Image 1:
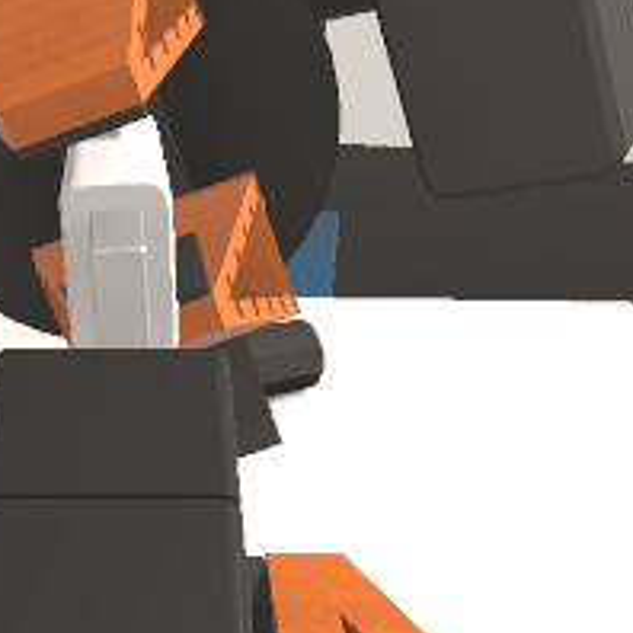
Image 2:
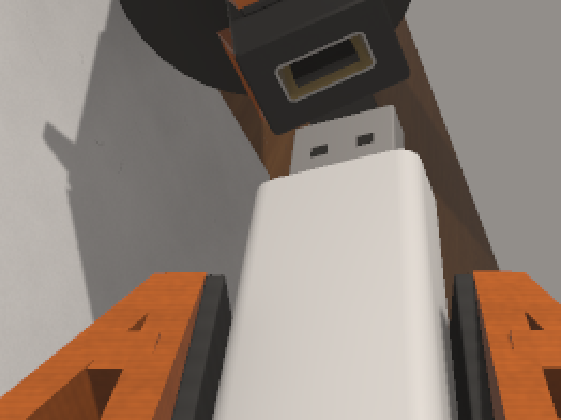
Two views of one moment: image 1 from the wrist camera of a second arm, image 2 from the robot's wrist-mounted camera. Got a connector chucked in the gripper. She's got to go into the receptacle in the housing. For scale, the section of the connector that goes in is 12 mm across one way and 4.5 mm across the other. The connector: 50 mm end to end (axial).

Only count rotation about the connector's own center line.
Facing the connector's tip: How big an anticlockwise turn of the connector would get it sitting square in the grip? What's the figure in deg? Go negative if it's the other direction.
+16.9

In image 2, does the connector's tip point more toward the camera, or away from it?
away
